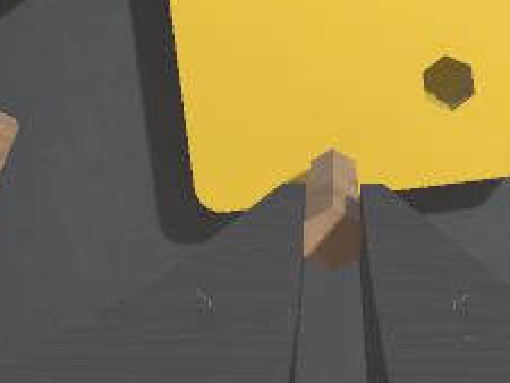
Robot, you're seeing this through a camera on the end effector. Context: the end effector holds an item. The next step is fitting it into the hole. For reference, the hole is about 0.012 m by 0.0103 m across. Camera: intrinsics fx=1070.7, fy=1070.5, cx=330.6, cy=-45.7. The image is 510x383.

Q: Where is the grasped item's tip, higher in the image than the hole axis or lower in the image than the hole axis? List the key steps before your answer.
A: Tip at [333, 174], hole at [448, 83]
Gap along the axis ≈ 7.9 mm
Pushed straight in, it lands at [333, 165]
Its miss has a component of 82.2 px down in the image
Scale that way ≈ 4.76 px/mm
Offset = 82.2 / 4.76 = 17.3 mm
So: lower
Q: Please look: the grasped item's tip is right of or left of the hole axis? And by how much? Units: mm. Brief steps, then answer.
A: Tip at [333, 174], hole at [448, 83]
Gap along the axis ≈ 7.9 mm
Pushed straight in, it lands at [333, 165]
Its miss has a component of 115.3 px left
Scale that way ≈ 4.79 px/mm
Offset = 115.3 / 4.79 = 24.1 mm
So: left, 24.1 mm
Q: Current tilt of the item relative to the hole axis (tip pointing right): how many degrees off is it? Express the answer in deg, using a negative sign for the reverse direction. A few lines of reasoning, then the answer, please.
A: Tip at [333, 174]
30 mm back along its center line: [332, 213]
If it were straight, that would be at [332, 213]
The difference has a component of 0.0 px left
At about 5.75 px/mm, that's 0.0 / 5.75 = 0.0 mm
Its rear end leans asin(0.0 / 30) = 0° that way
So: 0
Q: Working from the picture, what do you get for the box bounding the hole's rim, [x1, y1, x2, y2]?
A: [422, 56, 474, 110]
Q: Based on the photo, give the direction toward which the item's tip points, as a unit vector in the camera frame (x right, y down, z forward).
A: [0.00, -0.03, 1.00]
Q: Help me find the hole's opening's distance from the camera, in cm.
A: 22.6 cm
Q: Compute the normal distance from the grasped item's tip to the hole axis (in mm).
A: 29.6 mm
